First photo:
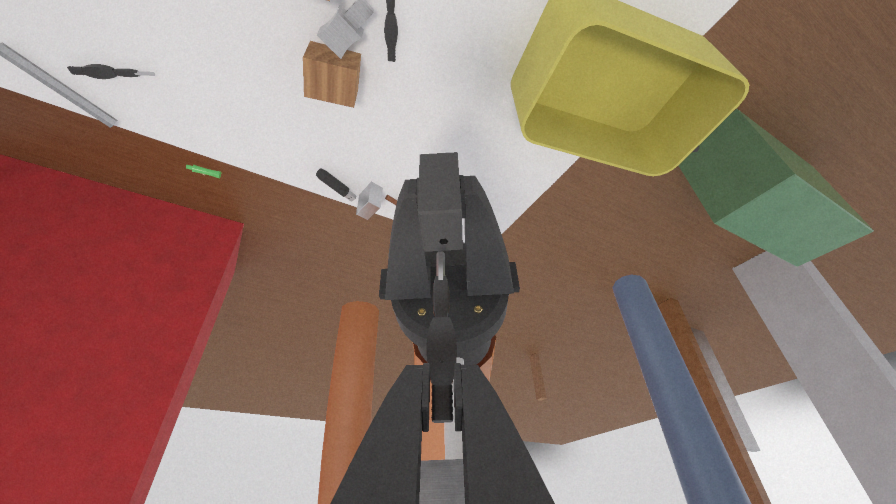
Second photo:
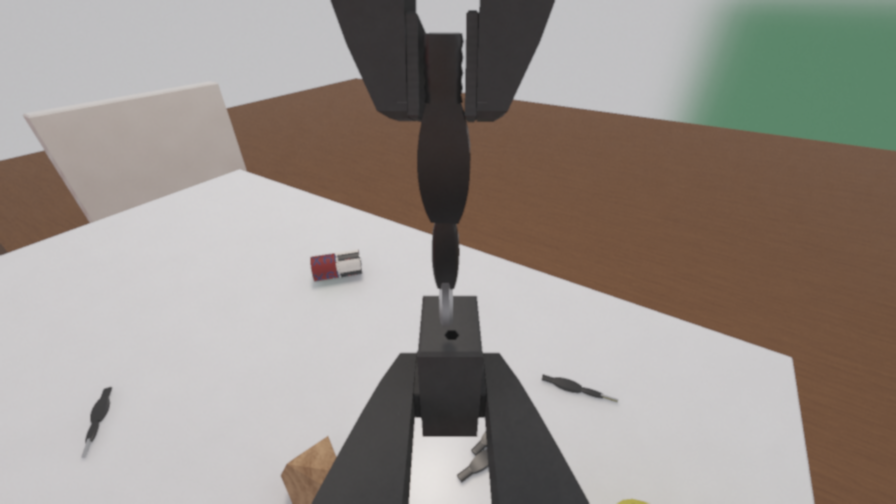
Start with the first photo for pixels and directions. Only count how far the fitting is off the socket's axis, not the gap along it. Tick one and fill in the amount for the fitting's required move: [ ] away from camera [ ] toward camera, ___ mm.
Toward camera, 1 mm
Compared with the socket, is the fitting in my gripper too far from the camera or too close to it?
It's too far from the camera.
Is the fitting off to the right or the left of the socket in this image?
The left
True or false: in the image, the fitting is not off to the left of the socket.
False
